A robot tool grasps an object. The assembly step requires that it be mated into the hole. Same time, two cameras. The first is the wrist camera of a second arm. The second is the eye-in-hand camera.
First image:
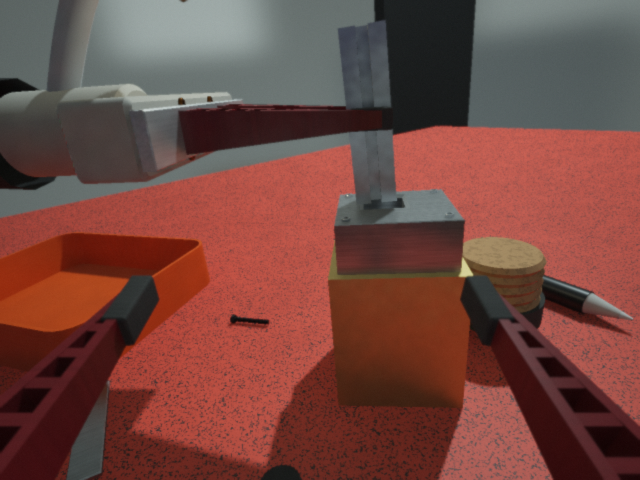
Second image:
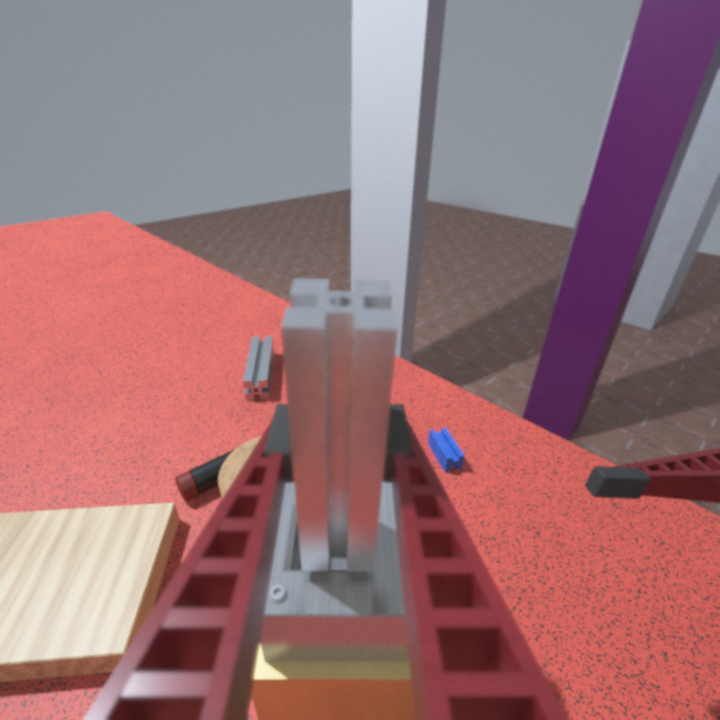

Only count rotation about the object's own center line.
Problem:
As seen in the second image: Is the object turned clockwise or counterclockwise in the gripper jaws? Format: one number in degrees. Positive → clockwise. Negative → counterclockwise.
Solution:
0
